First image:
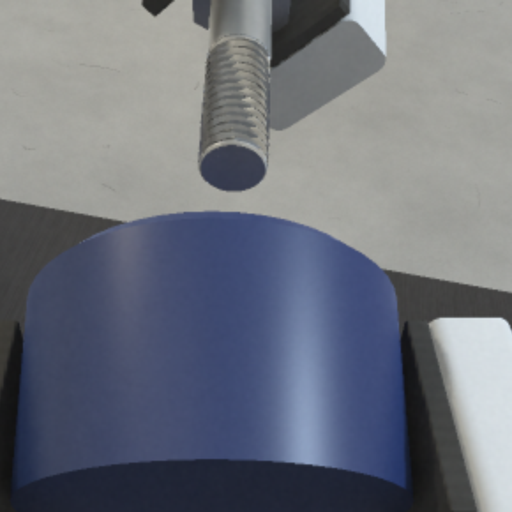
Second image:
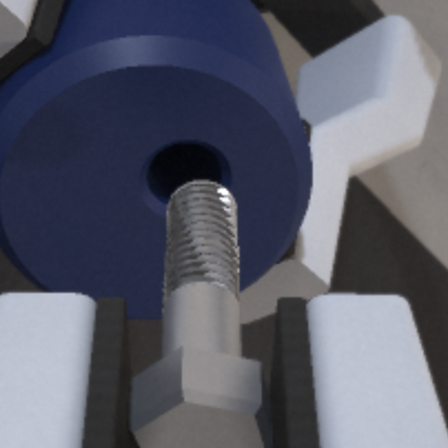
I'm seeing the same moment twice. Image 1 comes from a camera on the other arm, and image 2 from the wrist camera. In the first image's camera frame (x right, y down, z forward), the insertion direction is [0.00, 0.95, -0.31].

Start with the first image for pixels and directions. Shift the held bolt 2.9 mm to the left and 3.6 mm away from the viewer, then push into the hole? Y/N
No. Swing the held bolt's tail end 3° to the left and 6° toward the viewer, pivoting on its tip. Then make that move, and slide it straight in.

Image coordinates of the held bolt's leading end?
(232, 169)

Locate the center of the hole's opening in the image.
(207, 280)

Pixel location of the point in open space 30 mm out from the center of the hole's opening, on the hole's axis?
(207, 64)

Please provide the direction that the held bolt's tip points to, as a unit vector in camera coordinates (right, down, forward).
[-0.05, 0.91, -0.41]

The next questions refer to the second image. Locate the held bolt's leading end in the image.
(201, 207)

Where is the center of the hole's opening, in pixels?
(185, 181)

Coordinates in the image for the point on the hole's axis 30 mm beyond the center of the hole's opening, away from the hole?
(215, 348)

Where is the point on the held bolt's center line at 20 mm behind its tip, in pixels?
(201, 335)

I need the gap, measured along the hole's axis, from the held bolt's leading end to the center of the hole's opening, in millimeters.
12.0

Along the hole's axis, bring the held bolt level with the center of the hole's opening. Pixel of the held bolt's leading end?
(190, 148)

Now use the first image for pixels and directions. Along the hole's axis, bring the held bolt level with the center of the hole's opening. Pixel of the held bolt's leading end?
(233, 263)

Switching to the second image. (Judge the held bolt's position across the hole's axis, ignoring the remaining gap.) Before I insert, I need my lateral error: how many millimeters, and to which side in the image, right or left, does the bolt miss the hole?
1.3 mm, right

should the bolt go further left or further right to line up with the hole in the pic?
further left

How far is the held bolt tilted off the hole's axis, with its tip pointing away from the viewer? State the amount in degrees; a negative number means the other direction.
-1
